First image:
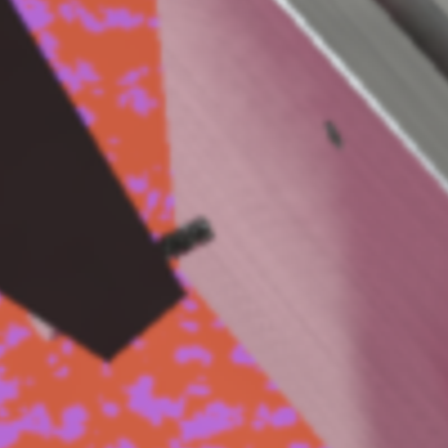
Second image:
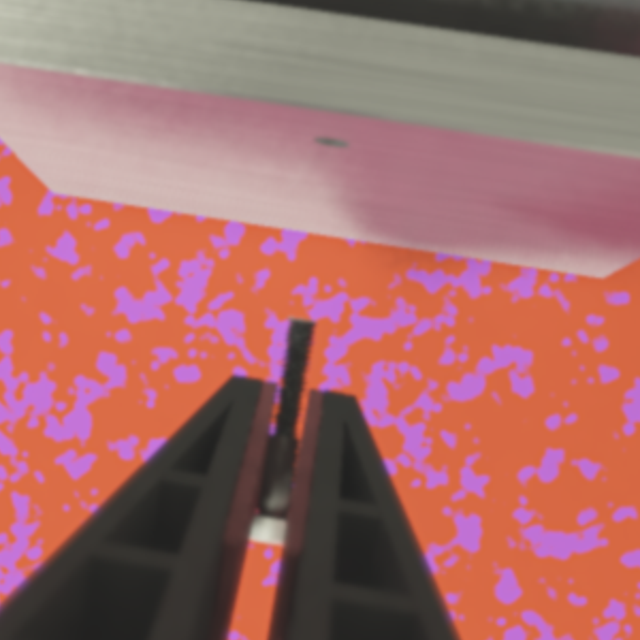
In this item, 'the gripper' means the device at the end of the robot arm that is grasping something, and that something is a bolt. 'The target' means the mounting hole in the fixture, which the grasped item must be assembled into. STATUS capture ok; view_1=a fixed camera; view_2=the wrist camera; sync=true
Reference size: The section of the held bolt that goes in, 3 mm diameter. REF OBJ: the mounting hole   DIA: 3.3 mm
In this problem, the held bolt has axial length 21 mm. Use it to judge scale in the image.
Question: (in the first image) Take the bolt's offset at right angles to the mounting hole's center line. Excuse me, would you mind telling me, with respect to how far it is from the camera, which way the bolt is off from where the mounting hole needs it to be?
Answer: Too far from the camera
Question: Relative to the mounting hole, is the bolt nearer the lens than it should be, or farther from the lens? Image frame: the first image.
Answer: Farther
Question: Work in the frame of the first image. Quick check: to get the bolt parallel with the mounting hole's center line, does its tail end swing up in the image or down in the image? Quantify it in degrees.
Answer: 0°
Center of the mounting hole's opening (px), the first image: [334, 135]
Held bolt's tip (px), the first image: [207, 227]
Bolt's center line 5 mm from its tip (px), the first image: [166, 249]
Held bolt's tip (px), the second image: [302, 319]
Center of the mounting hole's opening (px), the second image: [331, 142]
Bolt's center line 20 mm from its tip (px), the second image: [268, 533]
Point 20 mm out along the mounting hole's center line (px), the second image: [295, 362]
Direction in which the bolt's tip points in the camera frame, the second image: [0.16, -0.99, 0.00]
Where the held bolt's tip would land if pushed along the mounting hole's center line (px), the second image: [330, 151]
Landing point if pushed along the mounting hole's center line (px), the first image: [335, 160]
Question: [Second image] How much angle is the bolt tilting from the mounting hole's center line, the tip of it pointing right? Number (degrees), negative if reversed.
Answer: 0
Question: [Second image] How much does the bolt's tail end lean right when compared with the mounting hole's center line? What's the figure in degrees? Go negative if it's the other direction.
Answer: 0
